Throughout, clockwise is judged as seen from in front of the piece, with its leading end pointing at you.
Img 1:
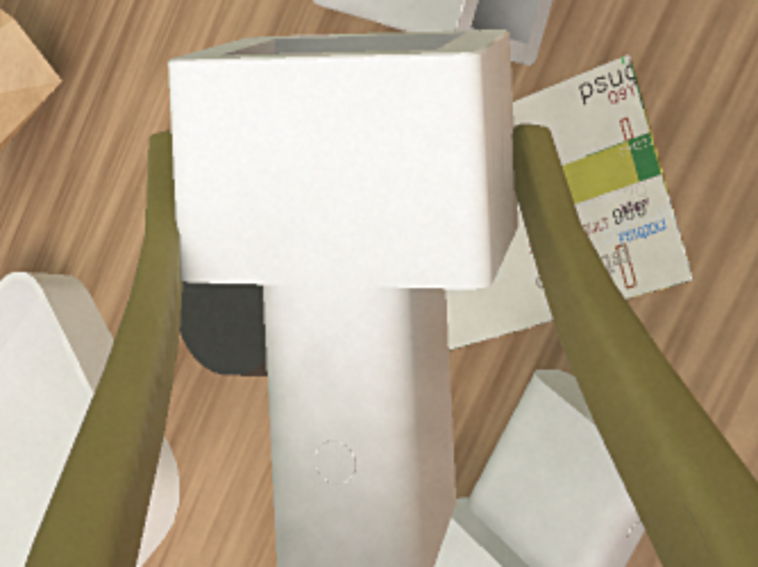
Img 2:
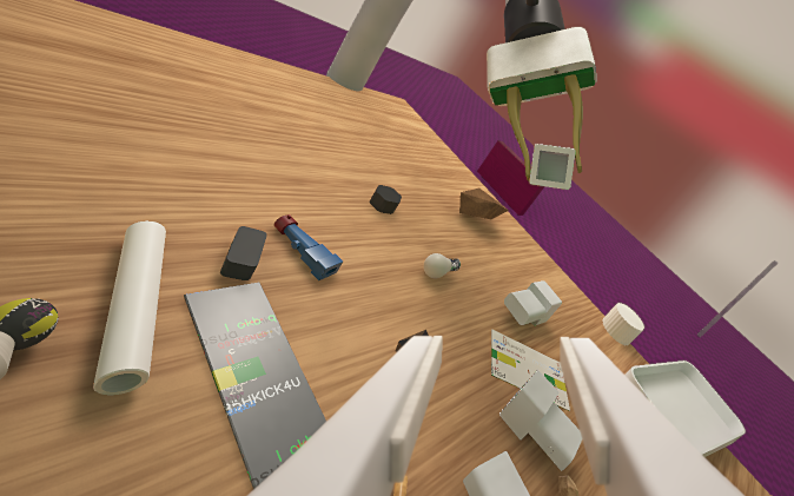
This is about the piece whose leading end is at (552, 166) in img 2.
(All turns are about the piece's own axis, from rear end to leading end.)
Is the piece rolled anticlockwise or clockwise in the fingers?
Clockwise
